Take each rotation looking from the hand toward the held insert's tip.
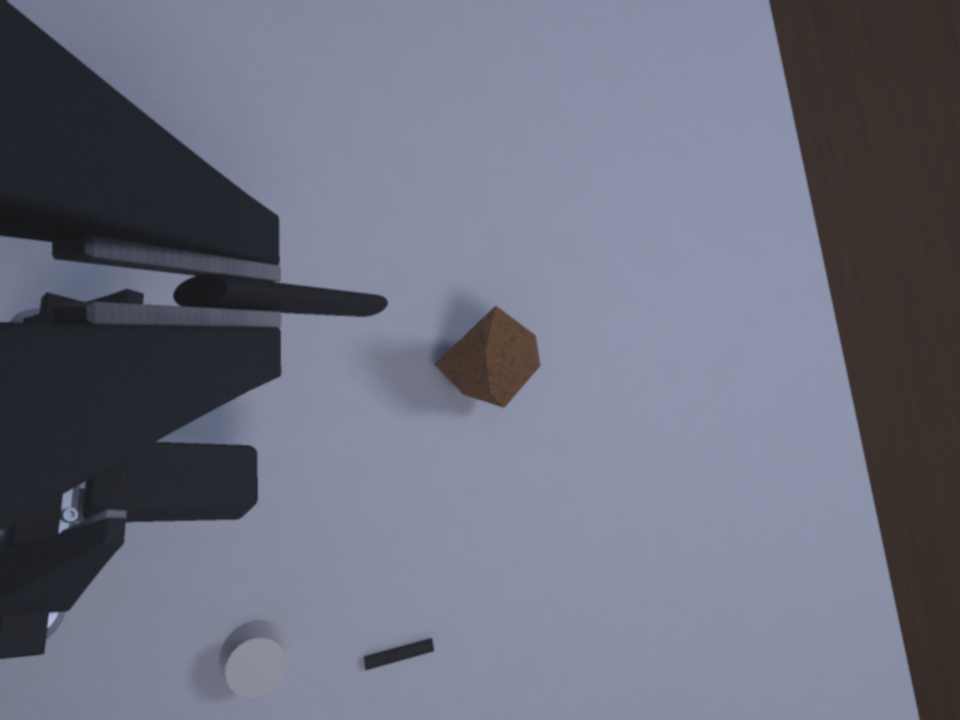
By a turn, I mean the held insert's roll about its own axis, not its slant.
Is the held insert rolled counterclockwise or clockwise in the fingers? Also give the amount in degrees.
Counterclockwise, 7.7°

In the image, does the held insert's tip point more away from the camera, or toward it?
Away
